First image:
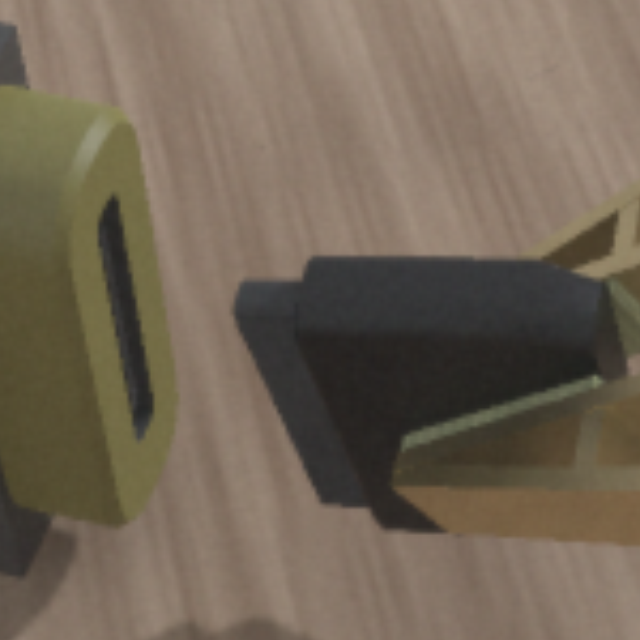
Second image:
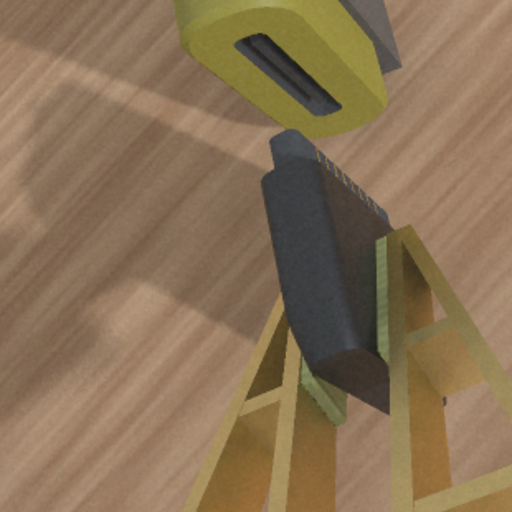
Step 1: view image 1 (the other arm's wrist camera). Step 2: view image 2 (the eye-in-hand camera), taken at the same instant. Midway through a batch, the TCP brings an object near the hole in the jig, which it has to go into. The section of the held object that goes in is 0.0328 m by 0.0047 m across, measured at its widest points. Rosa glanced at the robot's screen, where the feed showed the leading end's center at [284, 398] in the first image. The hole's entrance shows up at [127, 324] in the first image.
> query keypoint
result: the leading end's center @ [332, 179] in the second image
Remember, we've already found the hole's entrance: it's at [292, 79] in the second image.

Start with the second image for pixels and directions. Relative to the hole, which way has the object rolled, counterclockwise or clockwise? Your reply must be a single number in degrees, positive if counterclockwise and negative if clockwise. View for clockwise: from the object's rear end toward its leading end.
4

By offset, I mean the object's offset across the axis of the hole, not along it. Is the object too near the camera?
No

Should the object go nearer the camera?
Yes

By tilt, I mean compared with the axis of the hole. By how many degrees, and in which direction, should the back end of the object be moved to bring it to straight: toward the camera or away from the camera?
12°, away from the camera

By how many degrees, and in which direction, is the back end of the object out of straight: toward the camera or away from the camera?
12°, toward the camera

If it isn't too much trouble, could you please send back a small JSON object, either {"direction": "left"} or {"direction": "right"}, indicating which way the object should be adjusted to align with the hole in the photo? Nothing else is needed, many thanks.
{"direction": "left"}

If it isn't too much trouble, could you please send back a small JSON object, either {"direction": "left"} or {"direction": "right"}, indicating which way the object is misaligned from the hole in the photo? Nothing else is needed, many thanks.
{"direction": "right"}
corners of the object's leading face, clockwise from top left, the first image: [241, 272], [332, 473], [322, 511], [229, 313]
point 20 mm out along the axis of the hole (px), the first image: [329, 368]
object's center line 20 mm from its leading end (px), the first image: [484, 404]
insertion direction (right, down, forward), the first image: [-0.97, -0.20, 0.14]
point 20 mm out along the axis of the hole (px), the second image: [320, 200]
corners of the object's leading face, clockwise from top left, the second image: [264, 138], [293, 124], [389, 214], [364, 226]
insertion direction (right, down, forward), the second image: [-0.23, -0.88, 0.41]
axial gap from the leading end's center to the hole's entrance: 15.0 mm
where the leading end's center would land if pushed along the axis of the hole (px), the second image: [312, 93]
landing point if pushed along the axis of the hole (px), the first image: [137, 366]
